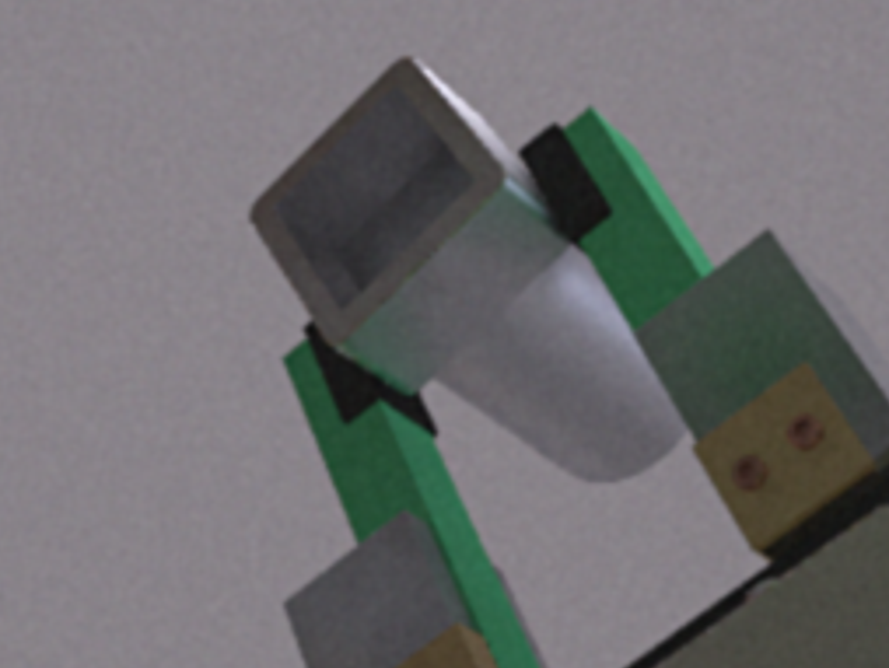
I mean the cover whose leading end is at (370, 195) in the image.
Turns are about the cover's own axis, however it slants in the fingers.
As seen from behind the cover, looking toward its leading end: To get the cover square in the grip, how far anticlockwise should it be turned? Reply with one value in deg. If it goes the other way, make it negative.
7.0
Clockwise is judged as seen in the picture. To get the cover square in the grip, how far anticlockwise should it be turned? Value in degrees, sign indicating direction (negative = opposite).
-7.0
